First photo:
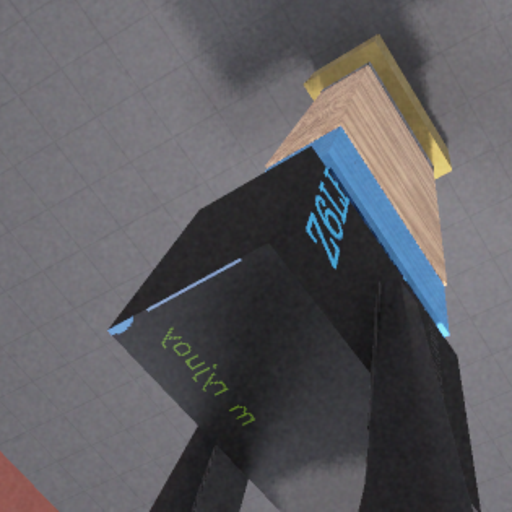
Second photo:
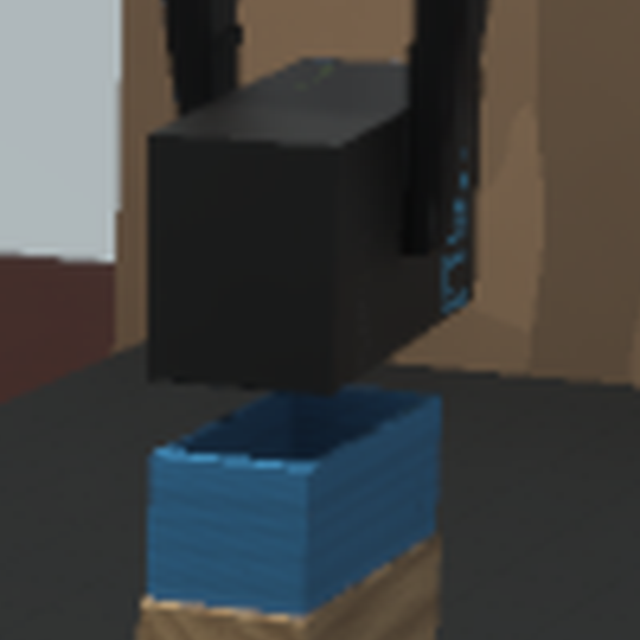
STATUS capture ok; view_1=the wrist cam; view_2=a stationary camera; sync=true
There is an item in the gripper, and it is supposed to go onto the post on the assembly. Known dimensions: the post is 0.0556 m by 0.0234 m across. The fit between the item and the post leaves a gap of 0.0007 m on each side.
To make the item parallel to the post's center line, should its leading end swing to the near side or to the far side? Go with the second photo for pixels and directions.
Near side
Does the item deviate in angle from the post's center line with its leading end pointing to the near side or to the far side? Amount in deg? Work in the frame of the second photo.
3° to the far side
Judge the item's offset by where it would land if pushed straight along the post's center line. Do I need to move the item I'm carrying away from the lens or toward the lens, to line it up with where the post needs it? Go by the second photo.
I need to move it toward the lens.
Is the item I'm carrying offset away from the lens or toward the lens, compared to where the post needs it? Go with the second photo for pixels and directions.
It's offset away from the lens.
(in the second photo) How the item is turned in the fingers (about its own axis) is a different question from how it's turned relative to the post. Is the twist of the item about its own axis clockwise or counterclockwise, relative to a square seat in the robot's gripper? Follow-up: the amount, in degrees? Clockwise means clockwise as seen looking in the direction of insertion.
0°
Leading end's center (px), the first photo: (335,285)
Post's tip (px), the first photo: (350,270)
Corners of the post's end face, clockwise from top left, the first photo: (243,200), (328,152), (449,335), (369,372)
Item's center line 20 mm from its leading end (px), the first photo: (322,356)
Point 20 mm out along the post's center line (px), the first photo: (338,326)
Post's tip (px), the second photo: (300,423)
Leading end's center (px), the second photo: (315,340)
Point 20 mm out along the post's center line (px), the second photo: (305,286)
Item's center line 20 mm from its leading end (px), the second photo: (318,203)
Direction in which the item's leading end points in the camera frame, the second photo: [0.04, 0.93, 0.36]
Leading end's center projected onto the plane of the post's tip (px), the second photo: (311,418)
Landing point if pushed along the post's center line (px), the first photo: (342,257)
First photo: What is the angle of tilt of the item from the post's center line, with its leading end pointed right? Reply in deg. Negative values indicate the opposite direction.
-2
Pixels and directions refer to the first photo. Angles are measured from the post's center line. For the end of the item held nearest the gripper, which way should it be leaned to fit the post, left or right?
left
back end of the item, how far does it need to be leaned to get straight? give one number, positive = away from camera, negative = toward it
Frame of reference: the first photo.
-2°
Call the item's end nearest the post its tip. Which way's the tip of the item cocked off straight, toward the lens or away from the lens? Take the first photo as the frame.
Toward
